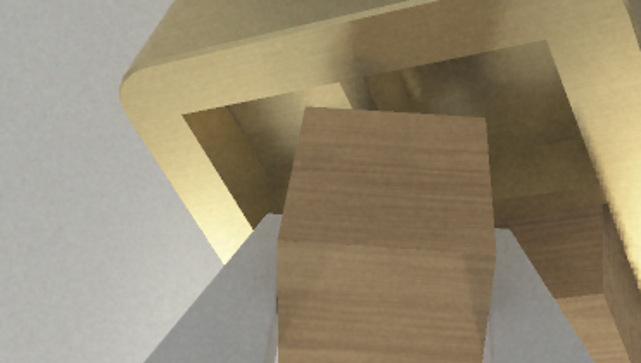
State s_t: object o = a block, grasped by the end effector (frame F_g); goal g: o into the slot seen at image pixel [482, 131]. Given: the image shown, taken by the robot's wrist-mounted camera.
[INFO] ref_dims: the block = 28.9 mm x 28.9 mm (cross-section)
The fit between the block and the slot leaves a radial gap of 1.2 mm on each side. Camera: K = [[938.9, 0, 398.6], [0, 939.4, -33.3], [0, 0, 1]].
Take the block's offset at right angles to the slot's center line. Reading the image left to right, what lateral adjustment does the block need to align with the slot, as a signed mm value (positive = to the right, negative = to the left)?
+13 mm
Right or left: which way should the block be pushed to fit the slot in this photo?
It should be pushed to the right.
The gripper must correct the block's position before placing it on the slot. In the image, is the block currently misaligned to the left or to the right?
To the left
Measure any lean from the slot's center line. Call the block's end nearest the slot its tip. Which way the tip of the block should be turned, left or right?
It should be turned to the right.
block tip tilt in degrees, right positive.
-7
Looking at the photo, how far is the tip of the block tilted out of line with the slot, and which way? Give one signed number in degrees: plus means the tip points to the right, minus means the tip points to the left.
-7°
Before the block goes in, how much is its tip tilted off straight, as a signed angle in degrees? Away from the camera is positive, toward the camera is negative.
+6°
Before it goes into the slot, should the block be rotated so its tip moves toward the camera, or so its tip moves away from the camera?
It should be rotated so its tip moves toward the camera.
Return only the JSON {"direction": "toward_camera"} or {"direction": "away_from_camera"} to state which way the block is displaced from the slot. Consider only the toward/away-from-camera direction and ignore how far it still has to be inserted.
{"direction": "away_from_camera"}
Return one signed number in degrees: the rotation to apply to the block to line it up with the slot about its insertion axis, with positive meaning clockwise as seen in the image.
-24
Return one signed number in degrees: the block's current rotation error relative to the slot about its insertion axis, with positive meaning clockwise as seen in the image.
24
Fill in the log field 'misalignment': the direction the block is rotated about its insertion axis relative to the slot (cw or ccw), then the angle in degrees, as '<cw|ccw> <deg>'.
cw 24
